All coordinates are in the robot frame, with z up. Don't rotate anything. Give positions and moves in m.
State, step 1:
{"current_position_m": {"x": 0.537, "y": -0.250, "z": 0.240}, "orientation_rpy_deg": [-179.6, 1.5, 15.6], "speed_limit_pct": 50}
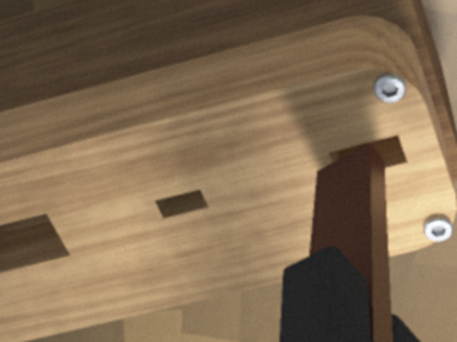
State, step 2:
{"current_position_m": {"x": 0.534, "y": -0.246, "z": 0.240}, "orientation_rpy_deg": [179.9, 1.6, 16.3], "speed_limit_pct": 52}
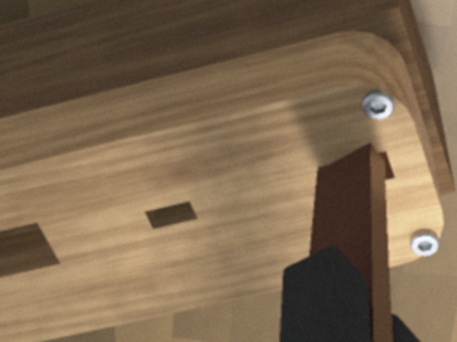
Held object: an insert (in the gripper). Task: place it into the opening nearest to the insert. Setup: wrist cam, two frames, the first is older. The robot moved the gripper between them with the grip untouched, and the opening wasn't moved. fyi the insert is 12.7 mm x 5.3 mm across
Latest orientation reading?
[179.9, 1.6, 16.3]
